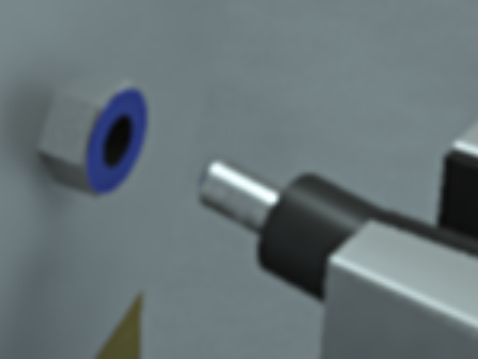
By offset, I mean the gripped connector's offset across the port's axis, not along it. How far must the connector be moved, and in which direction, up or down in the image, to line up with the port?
0.6 mm up

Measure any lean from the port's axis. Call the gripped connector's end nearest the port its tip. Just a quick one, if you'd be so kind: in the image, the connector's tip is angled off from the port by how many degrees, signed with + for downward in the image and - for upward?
-8°

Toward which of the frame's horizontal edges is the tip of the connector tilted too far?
Toward the top edge

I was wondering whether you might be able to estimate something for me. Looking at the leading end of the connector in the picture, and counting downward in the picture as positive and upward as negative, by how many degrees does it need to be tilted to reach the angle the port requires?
+8°
